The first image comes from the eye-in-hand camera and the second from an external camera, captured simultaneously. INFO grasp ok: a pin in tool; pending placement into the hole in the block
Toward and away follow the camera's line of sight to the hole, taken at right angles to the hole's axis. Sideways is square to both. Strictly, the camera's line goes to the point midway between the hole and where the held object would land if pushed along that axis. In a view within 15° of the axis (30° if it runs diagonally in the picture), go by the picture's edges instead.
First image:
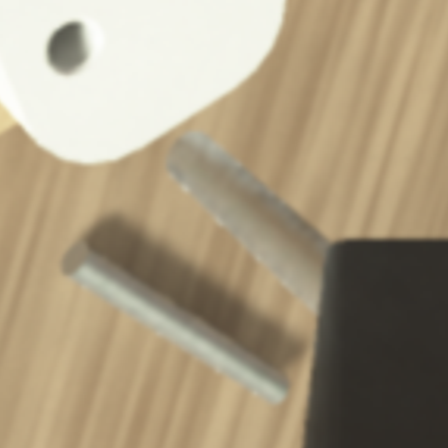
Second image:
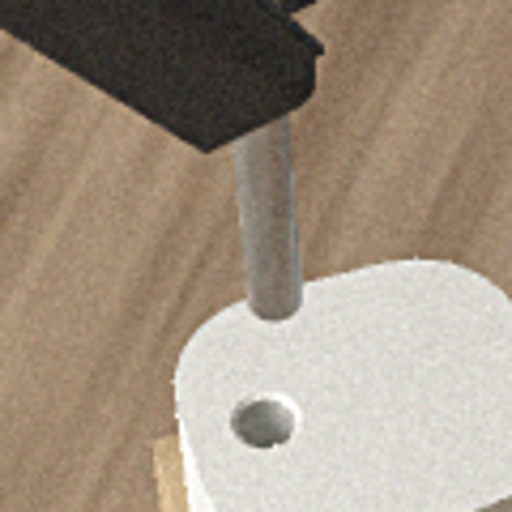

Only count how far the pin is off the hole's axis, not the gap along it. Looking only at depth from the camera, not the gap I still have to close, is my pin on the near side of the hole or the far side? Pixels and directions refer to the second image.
It's on the near side.

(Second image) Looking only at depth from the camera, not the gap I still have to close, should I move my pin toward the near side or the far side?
Toward the far side.

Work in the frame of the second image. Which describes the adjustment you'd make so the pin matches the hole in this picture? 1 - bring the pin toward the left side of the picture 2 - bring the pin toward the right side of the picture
1

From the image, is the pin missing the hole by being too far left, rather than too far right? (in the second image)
No
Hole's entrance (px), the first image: (73, 46)
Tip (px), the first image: (189, 155)
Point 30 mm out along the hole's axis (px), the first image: (183, 145)
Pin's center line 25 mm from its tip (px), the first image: (312, 266)
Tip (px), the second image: (275, 299)
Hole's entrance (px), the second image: (265, 420)
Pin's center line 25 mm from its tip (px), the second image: (261, 142)
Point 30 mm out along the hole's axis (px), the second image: (249, 248)
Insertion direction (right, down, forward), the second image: [0.07, 0.50, 0.87]
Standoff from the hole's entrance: 26 mm
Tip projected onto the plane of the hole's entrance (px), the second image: (288, 448)
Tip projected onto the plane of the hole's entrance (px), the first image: (93, 69)

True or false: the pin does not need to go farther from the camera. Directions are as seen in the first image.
True

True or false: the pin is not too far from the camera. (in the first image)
False
